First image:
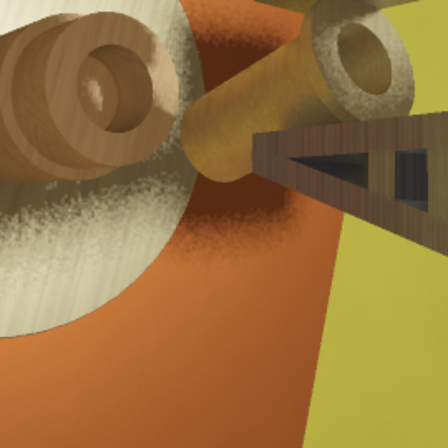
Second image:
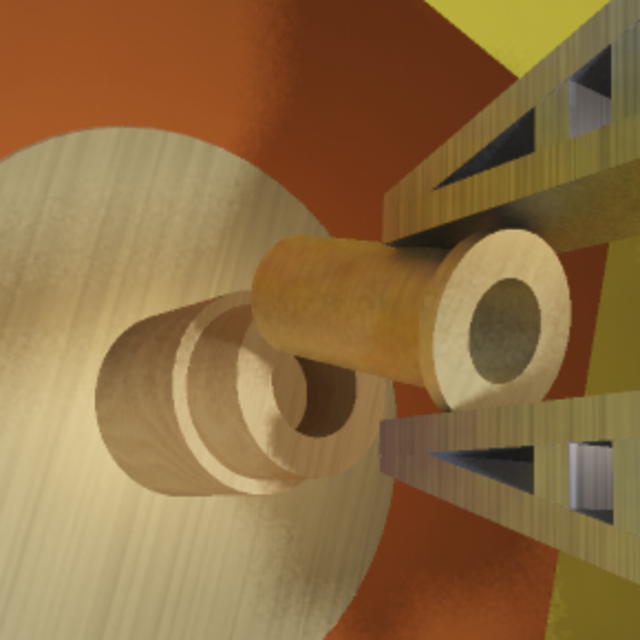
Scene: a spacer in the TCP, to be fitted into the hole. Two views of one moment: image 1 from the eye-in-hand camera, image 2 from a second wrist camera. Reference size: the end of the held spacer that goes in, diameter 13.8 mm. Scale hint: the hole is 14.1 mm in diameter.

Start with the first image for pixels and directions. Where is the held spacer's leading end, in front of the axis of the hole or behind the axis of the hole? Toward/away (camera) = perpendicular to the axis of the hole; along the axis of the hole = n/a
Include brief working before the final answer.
The first image: tip at [216, 139], hole at [116, 88]
The second image: tip at [300, 295], hole at [315, 383]
Let g be the gap along the axis, d the offset away from the first image's camera, and s the offset downward in the first image
s ≈ 10.3 mm
In the first image it looks 13.4 mm out along the axis: 0.54 g + 0.84 d - 0.07 s = 13.4
In the second image it looks -0.2 mm out along the axis: 0.63 g - 0.78 d = -0.2
Solving: g = 11.4 mm, d = 9.5 mm
=> behind

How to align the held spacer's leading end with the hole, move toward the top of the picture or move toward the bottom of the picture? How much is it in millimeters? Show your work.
Tip at [216, 139], hole at [116, 88]
Gap along the axis ≈ 11.4 mm
Pushed straight in, it lands at [173, 144]
Its miss has a component of 63.4 px toward the bottom of the picture
Scale that way ≈ 6.14 px/mm
Offset = 63.4 / 6.14 = 10.3 mm
=> 10.3 mm up

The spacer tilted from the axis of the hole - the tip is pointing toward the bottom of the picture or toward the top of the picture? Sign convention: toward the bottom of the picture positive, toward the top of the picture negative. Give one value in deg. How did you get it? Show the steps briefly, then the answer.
Tip at [216, 139]
30 mm back along its center line: [355, 63]
If it were straight, that would be at [366, 125]
The difference has a component of 62.2 px toward the top of the picture
At about 7.89 px/mm, that's 62.2 / 7.89 = 7.9 mm
Its back end leans asin(7.9 / 30) = 15° that way, so its tip points toward the bottom of the picture
=> 15
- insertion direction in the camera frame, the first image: [-0.64, 0.06, 0.77]
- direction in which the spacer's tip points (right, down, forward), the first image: [-0.60, 0.32, 0.73]
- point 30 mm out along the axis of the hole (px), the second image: [487, 357]
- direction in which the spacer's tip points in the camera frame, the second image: [-0.63, -0.21, 0.74]
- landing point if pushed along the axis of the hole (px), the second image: [244, 310]

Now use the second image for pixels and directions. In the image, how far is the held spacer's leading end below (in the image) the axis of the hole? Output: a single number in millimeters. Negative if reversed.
-11.0

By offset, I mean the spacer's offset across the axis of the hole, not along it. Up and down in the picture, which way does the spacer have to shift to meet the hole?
Down
